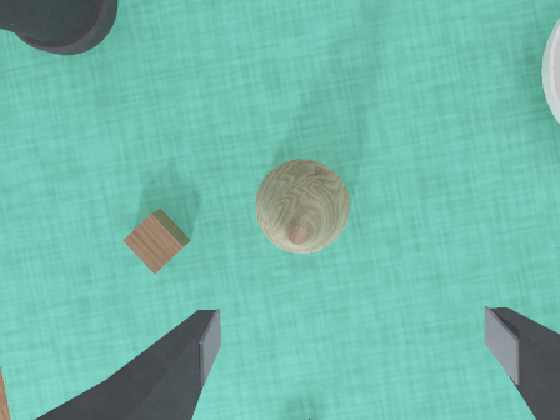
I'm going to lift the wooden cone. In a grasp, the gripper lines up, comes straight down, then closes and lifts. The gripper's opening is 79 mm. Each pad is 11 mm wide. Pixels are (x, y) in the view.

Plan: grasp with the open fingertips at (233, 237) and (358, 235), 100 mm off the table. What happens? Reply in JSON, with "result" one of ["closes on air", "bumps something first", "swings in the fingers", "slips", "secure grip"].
{"result": "closes on air"}
